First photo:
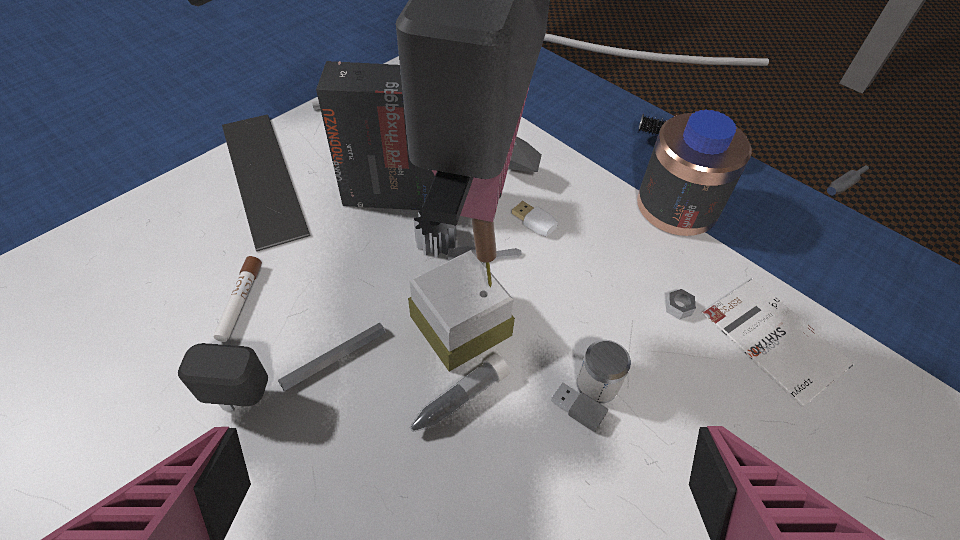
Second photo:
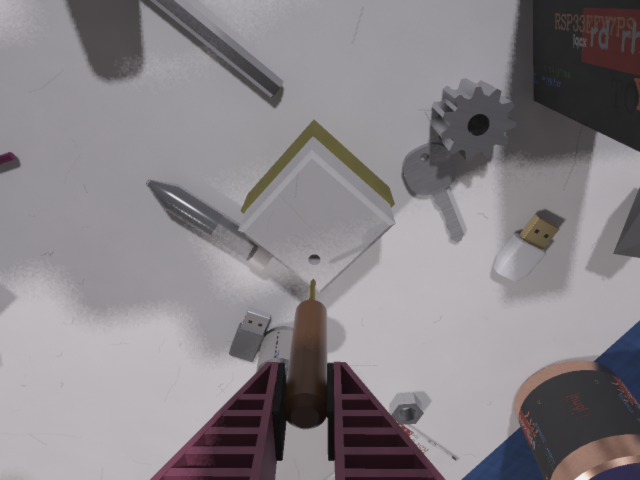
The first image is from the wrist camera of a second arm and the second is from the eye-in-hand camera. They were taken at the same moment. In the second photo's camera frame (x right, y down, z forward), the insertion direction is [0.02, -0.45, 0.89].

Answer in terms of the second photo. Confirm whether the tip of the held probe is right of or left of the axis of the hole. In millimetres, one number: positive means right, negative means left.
0

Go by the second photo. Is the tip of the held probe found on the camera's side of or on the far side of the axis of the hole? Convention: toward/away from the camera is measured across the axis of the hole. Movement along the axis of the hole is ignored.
far side

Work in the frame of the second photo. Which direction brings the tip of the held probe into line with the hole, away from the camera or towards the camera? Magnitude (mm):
4 mm towards

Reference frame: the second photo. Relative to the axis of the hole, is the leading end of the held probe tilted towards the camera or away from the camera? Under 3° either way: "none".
away

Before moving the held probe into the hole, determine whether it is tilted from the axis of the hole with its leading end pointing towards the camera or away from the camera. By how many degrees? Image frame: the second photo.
7° away
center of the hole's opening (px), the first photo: (483, 294)
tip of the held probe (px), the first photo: (490, 287)
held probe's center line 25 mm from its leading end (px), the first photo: (487, 257)
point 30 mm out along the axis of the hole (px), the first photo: (485, 260)
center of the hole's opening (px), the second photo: (314, 259)
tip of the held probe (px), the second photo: (313, 278)
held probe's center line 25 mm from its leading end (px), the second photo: (311, 310)
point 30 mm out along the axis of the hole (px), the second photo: (312, 303)
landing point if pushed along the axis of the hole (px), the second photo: (313, 267)
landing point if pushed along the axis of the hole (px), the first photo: (489, 295)

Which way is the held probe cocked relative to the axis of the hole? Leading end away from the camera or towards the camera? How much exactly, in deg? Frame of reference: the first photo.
1° towards

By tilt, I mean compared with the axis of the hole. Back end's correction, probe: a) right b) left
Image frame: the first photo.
a

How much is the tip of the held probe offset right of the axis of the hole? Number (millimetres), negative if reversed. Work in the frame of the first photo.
+4

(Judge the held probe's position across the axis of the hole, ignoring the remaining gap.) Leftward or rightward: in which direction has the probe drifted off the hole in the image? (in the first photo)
Rightward

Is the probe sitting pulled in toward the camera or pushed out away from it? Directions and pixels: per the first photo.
Pulled in toward the camera, 1 mm.

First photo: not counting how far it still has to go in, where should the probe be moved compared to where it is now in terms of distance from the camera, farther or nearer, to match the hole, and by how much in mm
farther, 1 mm
